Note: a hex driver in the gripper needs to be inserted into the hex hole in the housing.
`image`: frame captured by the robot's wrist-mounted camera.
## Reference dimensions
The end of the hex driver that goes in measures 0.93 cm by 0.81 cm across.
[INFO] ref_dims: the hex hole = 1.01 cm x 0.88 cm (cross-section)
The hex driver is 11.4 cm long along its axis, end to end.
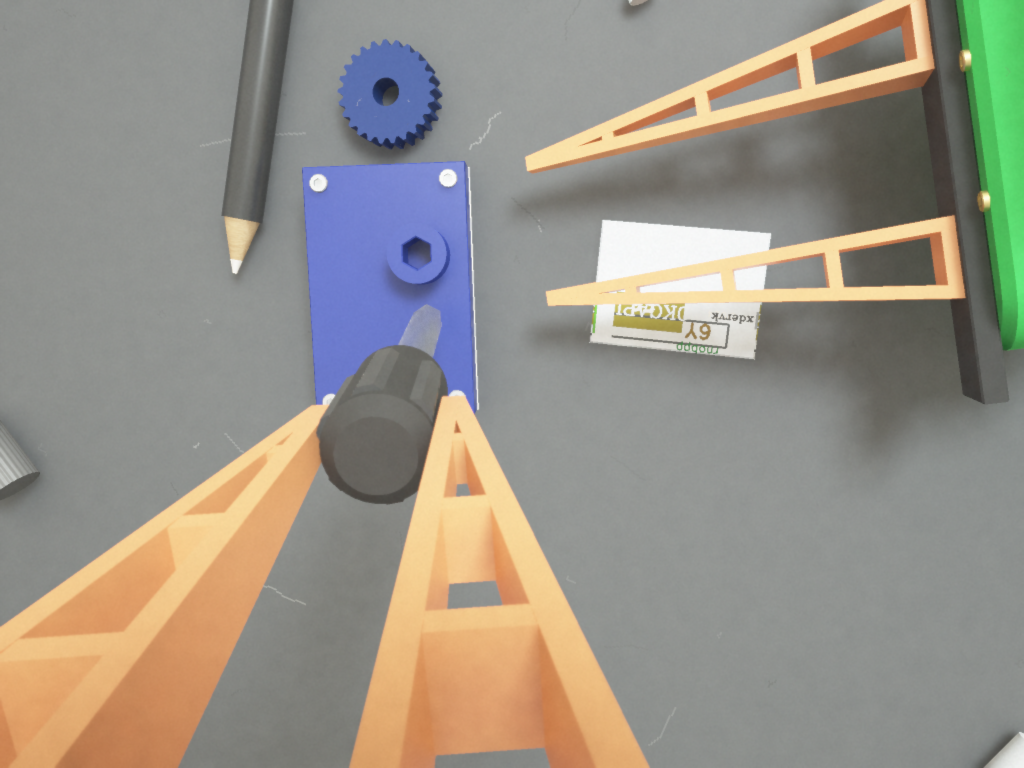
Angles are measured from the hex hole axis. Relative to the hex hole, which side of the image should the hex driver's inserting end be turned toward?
Right
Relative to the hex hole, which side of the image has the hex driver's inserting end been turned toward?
Left
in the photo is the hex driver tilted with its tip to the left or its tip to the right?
left
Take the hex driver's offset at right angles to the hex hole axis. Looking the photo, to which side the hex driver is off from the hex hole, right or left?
Right
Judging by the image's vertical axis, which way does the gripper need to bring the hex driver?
Up
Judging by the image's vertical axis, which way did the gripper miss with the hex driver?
Down
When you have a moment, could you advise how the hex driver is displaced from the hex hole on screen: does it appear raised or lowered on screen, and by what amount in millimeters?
Lowered, 20.2 mm
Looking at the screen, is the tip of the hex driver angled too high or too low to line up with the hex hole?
Too high
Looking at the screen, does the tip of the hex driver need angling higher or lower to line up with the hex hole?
Lower
